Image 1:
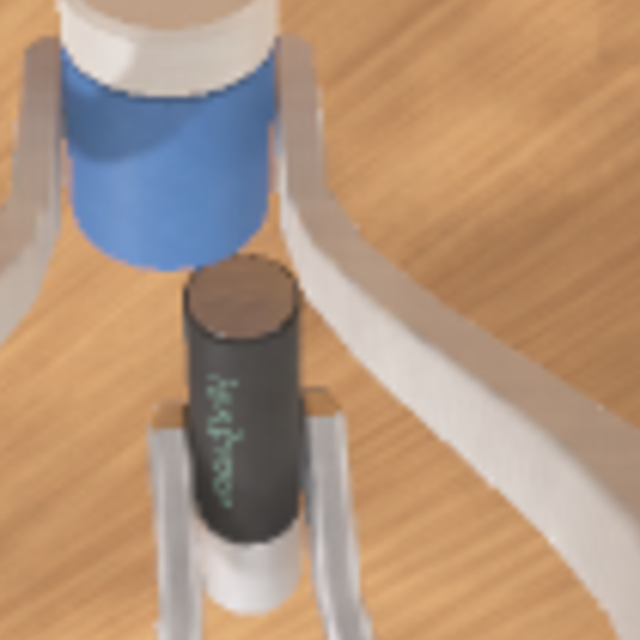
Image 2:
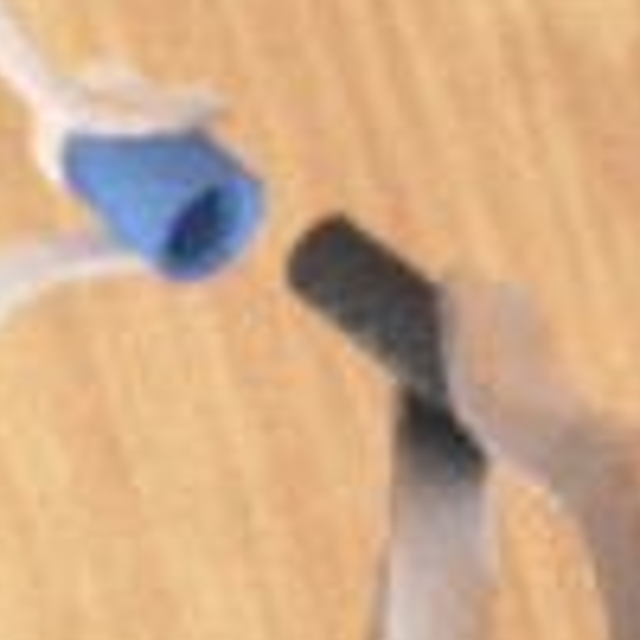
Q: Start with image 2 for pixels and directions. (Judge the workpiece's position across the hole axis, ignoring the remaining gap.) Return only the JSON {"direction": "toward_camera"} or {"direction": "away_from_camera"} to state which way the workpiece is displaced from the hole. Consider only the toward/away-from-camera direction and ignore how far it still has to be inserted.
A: {"direction": "toward_camera"}

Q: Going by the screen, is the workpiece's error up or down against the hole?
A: The error is up on the screen.

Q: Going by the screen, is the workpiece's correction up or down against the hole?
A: The correction is down on the screen.

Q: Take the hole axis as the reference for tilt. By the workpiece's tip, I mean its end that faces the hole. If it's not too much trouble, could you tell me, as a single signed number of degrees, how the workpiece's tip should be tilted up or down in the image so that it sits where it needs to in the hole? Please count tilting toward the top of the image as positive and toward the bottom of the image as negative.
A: +2°

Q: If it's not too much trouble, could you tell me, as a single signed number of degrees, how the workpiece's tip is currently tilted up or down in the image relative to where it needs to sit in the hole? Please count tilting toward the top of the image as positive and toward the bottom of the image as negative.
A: -2°

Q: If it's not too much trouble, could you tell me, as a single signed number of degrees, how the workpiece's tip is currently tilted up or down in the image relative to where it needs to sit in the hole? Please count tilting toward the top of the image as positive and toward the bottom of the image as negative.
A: -2°
